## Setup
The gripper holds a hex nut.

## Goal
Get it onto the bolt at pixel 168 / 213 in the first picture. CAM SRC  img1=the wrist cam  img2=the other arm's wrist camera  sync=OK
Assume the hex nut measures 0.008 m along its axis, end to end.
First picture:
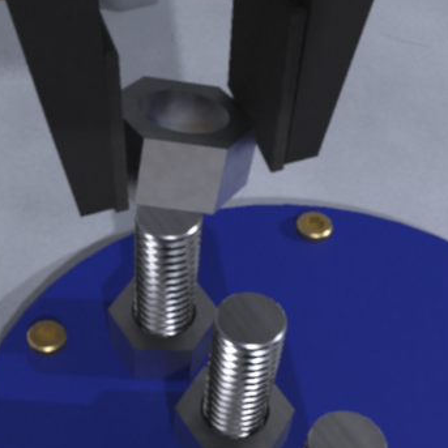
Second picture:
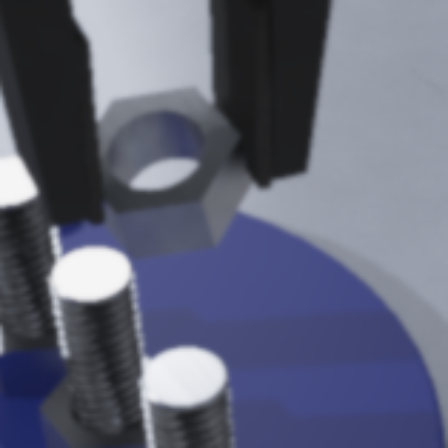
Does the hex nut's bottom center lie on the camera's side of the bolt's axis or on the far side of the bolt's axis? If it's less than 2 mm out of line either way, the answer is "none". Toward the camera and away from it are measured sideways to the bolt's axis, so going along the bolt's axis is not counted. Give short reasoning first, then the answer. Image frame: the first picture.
The first picture: bottom at (172, 176), bolt at (168, 213)
The second picture: bottom at (171, 197), bolt at (184, 376)
Let g be the gap along the axis, d the offset away from the first picture's camera, and s the offset to the right in the first picture
s ≈ 0.2 mm
In the first picture it looks 4.4 mm out along the axis: 0.72 g + 0.7 d = 4.4
In the second picture it looks 19.9 mm out along the axis: 0.73 g - 0.68 d + 0.07 s = 19.9
Solving: g = 16.9 mm, d = -11.1 mm
So: Camera's side

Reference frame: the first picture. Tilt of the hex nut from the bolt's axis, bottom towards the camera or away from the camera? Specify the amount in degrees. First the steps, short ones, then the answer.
If it were straight, the hex nut would be seen about 48° from end-on
It's seen about 61° from end-on
Its rear end leans 61 - 48 = 13° away from the camera, so its bottom points towards the camera
So: 13 deg towards

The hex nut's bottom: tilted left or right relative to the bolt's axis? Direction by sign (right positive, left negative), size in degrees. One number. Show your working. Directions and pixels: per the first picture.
Bottom at (172, 176)
10 mm back along its center line: (185, 98)
If it were straight, that would be at (175, 108)
The difference has a component of 9.9 px right
At about 8.78 px/mm, that's 9.9 / 8.78 = 1.1 mm
Its rear end leans asin(1.1 / 10) = 6° that way, so its bottom points left
So: -6
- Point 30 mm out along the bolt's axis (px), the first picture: (177, 25)
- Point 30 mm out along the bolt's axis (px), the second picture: (159, 165)
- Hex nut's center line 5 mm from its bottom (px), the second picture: (162, 169)
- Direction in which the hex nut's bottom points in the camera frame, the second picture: [0.16, 0.49, 0.86]
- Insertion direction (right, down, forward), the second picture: [0.05, 0.69, 0.73]
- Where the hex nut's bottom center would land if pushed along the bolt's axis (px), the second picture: (184, 311)
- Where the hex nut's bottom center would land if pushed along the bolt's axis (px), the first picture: (167, 271)
